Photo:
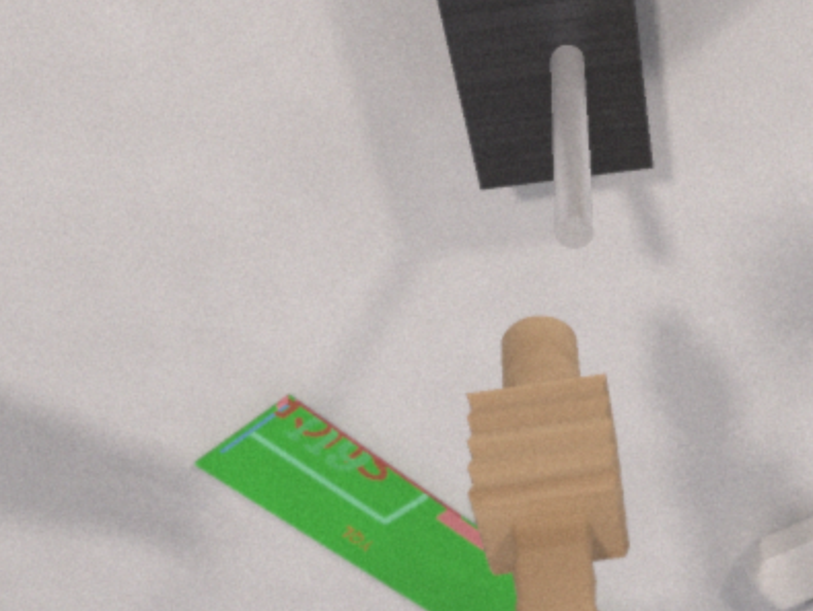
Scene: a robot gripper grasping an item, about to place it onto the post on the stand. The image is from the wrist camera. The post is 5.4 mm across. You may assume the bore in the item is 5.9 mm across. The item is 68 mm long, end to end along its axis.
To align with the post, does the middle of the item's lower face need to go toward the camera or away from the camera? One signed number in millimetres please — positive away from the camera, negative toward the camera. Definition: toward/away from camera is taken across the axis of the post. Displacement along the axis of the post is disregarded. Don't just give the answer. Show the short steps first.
Leading end at [539, 343], post at [574, 233]
Gap along the axis ≈ 26.8 mm
Pushed straight on, it lands at [537, 214]
Its miss has a component of 19.6 px toward the camera
Scale that way ≈ 5.88 px/mm
Offset = 19.6 / 5.88 = 3.3 mm
Final answer: 3.3
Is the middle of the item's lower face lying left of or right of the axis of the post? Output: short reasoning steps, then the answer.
Leading end at [539, 343], post at [574, 233]
Gap along the axis ≈ 26.8 mm
Pushed straight on, it lands at [537, 214]
Its miss has a component of 36.3 px left
Scale that way ≈ 7.2 px/mm
Offset = 36.3 / 7.2 = 5.0 mm
Final answer: left
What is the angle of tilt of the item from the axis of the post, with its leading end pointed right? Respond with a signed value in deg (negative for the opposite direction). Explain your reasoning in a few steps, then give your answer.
Leading end at [539, 343]
30 mm back along its center line: [551, 525]
If it were straight, that would be at [541, 527]
The difference has a component of 10.4 px right
At about 9.2 px/mm, that's 10.4 / 9.2 = 1.1 mm
Its back end leans asin(1.1 / 30) = 2° that way, so its leading end points left
Final answer: -2
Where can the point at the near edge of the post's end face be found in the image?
[574, 217]
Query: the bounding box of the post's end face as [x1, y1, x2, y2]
[555, 217, 593, 248]
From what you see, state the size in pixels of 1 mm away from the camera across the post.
5.8
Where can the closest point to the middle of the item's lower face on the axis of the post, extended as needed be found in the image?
[579, 362]
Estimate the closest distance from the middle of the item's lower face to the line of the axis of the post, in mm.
6.0 mm
